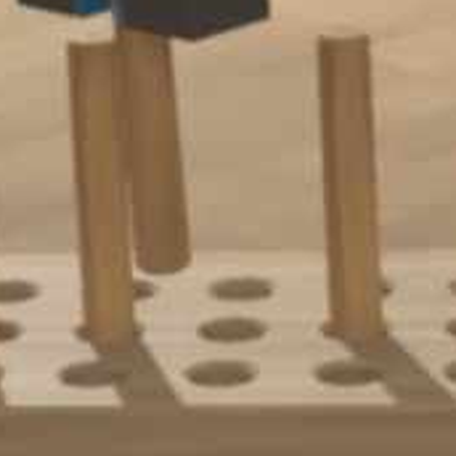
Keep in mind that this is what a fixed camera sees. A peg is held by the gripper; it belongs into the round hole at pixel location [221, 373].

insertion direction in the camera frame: [0.06, 0.99, 0.15]
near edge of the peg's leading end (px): x=164, y=275

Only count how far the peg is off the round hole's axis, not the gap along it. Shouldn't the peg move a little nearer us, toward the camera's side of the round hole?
No

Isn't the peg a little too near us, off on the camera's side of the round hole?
Yes
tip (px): x=164, y=268
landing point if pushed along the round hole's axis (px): x=171, y=391

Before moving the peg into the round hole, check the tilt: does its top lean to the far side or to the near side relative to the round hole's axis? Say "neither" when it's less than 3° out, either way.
neither
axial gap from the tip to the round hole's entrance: 12.4 mm
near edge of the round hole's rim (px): x=222, y=385

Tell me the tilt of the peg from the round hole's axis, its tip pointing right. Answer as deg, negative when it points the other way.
2.0

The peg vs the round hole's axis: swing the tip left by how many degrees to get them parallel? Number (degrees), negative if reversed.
2.0
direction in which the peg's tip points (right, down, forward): [0.10, 0.98, 0.16]
